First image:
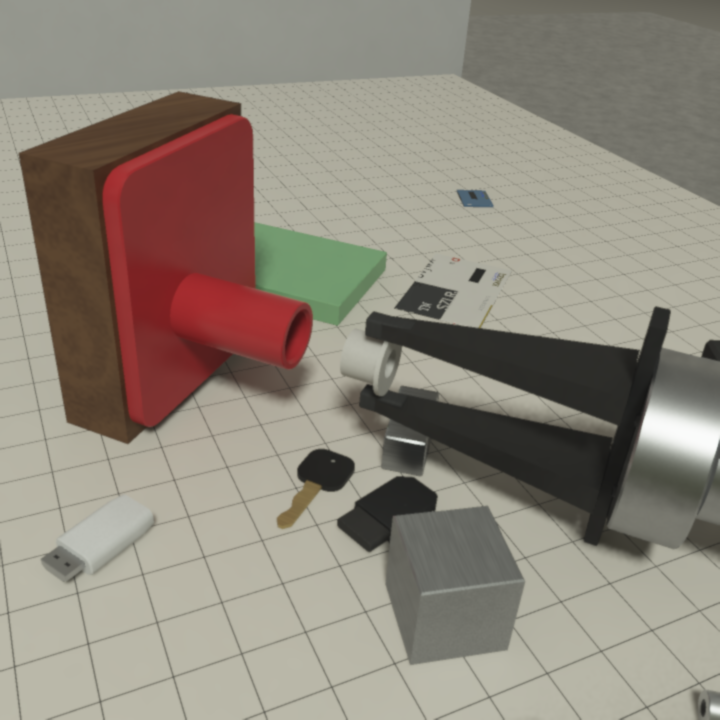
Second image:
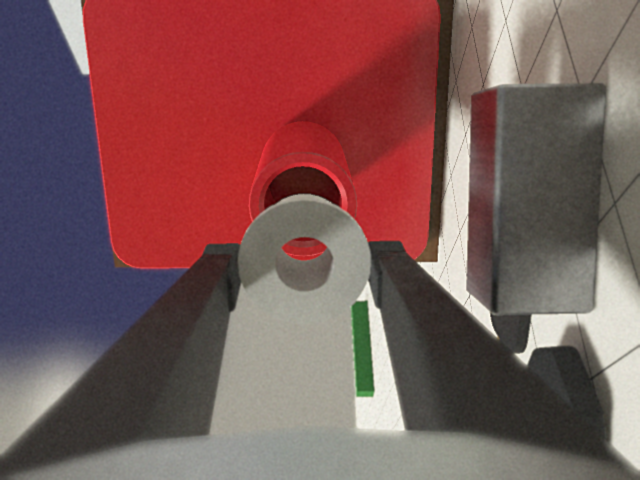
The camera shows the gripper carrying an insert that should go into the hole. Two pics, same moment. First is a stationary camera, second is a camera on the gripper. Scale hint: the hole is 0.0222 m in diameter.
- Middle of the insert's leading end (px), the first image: [350, 352]
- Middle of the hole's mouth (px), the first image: [298, 336]
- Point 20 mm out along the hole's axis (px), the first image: [339, 348]
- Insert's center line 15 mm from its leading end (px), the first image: [382, 361]
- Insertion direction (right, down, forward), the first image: [-0.92, -0.26, 0.30]
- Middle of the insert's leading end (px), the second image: [304, 236]
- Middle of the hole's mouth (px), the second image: [303, 205]
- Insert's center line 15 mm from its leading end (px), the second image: [304, 258]
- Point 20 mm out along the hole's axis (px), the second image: [303, 228]
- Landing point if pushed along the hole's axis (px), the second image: [304, 206]
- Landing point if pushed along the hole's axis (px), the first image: [297, 337]
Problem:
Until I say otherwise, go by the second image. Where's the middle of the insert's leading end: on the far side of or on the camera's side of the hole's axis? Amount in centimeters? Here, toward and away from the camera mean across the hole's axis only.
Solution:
0.0 cm
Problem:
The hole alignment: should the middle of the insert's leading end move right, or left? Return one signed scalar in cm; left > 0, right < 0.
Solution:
0.0
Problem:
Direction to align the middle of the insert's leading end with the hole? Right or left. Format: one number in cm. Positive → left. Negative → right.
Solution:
0.0
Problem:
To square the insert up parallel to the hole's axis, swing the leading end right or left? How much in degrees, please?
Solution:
0 deg
